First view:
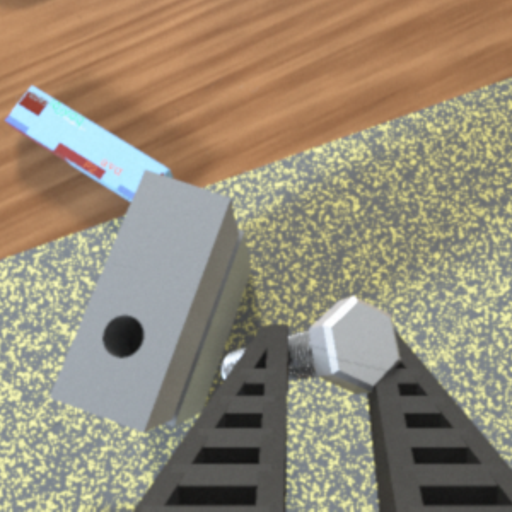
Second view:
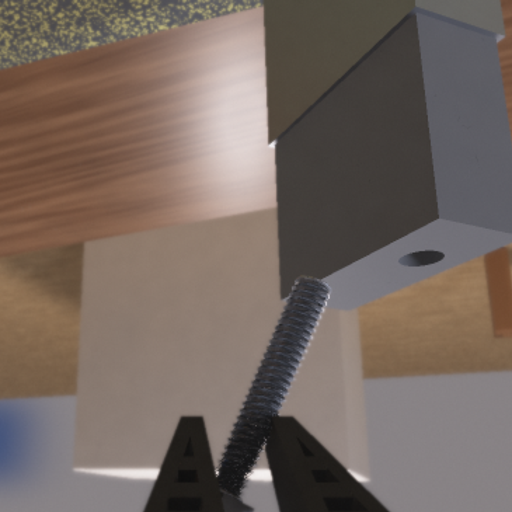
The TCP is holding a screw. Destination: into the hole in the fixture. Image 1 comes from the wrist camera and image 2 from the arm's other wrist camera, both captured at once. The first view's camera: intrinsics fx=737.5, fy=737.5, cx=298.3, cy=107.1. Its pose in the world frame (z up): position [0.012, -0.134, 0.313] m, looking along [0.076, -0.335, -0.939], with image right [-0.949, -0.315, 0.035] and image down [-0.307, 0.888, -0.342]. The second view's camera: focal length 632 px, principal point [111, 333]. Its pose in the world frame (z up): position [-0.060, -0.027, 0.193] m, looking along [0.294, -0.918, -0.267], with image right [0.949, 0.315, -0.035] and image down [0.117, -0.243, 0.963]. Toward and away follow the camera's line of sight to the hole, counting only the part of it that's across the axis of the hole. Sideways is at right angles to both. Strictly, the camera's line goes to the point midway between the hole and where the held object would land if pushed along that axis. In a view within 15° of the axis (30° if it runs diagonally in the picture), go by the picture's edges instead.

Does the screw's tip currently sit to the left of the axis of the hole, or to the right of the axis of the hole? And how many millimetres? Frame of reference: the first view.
right, 26.7 mm

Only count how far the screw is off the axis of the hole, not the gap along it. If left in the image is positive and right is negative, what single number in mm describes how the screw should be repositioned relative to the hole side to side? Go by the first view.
+26.7 mm

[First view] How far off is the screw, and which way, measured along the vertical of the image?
7.2 mm toward the bottom

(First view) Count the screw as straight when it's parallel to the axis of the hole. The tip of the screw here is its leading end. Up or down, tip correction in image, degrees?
Up 4°

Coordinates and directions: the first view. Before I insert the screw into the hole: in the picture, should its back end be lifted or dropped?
Dropped
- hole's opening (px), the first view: [123, 336]
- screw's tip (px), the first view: [238, 369]
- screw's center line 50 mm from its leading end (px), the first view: [353, 345]
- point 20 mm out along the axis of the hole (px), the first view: [104, 331]
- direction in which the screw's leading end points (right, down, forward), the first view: [-0.43, 0.37, 0.82]
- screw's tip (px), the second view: [314, 283]
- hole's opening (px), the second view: [421, 258]
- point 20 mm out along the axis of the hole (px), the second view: [430, 344]
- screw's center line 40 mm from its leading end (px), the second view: [239, 458]
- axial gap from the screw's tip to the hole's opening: 9.6 mm
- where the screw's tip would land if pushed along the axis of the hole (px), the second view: [312, 241]
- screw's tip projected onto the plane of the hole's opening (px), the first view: [240, 370]
